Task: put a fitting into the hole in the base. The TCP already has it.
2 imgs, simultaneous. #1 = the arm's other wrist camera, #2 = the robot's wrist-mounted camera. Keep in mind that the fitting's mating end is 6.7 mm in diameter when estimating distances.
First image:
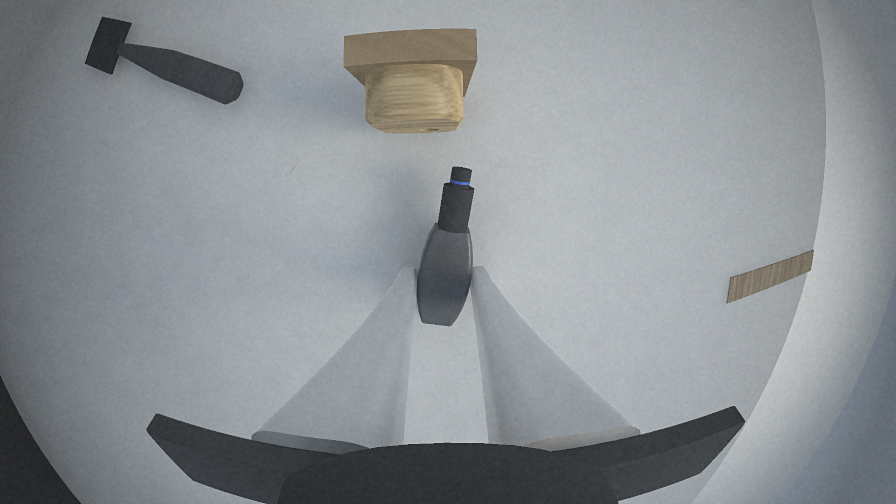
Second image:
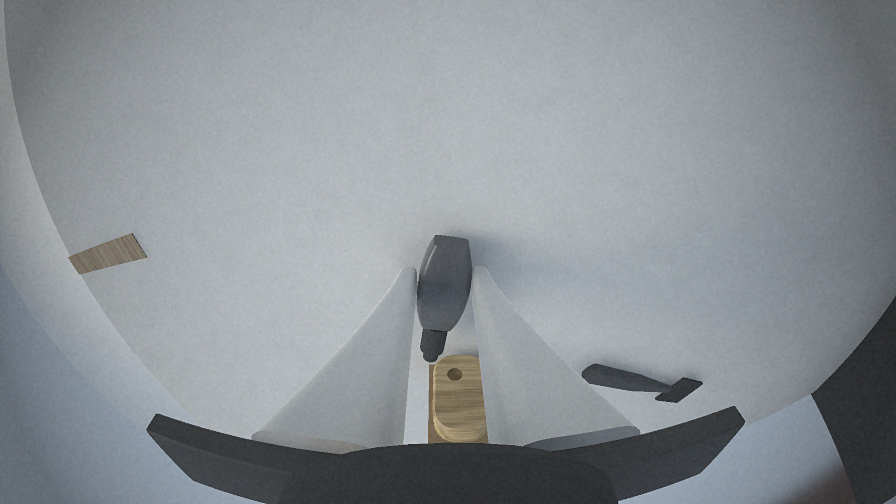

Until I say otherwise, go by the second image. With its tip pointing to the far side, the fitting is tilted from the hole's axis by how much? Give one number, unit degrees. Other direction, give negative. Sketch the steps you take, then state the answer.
If it were straight, the fitting would be seen about 35° from end-on
It's seen about 42° from end-on
Its rear end leans 42 - 35 = 7° to the far side, so its tip points to the near side
So: -7
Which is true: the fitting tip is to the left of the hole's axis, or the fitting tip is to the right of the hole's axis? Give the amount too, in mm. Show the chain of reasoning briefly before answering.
Tip at (430, 357), hole at (454, 374)
Gap along the axis ≈ 12.9 mm
Pushed straight in, it lands at (431, 372)
Its miss has a component of 23.2 px left
Scale that way ≈ 2.1 px/mm
Offset = 23.2 / 2.1 = 11.0 mm
So: 11.0 mm left
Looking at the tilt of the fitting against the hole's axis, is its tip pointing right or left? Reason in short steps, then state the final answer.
Tip at (430, 357)
50 mm back along its center line: (447, 264)
If it were straight, that would be at (423, 273)
The difference has a component of 24.1 px right
At about 2.85 px/mm, that's 24.1 / 2.85 = 8.5 mm
Its rear end leans asin(8.5 / 50) = 10° that way, so its tip points left
So: Left
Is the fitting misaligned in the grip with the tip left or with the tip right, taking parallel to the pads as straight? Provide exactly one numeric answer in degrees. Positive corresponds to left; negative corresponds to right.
9
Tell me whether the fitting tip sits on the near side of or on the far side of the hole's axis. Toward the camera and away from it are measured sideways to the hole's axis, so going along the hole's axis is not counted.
Far side
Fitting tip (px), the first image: (462, 168)
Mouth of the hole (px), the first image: (427, 129)
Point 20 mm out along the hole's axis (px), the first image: (429, 190)
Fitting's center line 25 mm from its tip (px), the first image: (450, 238)
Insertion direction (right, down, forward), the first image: [-0.02, -0.96, -0.26]
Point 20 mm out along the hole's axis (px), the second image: (455, 350)
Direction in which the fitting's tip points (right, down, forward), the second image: [-0.16, 0.85, 0.50]
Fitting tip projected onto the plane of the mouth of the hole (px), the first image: (461, 129)
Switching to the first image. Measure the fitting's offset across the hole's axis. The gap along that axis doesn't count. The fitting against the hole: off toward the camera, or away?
away
